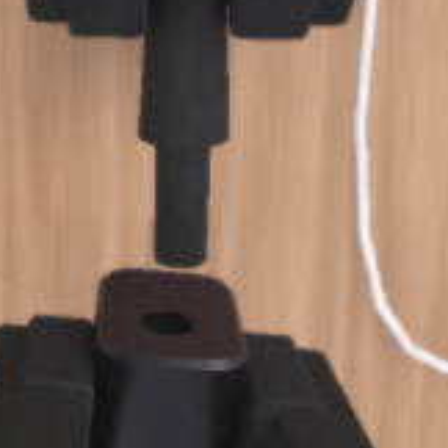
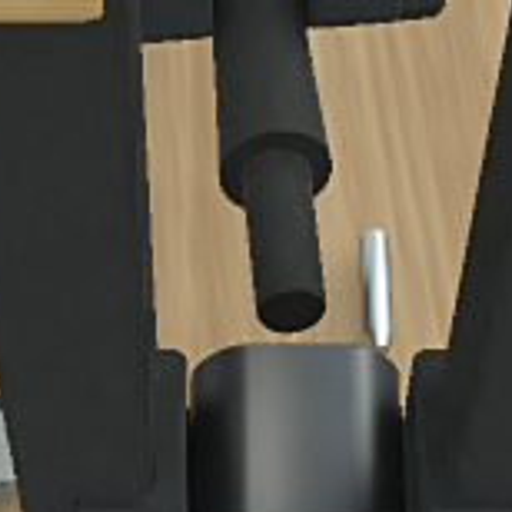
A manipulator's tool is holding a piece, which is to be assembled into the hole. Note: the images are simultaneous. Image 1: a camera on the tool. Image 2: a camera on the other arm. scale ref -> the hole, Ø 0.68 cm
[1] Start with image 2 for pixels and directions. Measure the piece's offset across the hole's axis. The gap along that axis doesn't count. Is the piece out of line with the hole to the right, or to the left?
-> right
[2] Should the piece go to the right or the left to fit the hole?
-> It should go to the left.
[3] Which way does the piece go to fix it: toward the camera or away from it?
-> Away from the camera, 1.1 mm.
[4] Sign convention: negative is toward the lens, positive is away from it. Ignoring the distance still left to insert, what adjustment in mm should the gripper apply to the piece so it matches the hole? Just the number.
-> 1.1
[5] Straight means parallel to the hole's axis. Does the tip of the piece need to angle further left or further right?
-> Further left
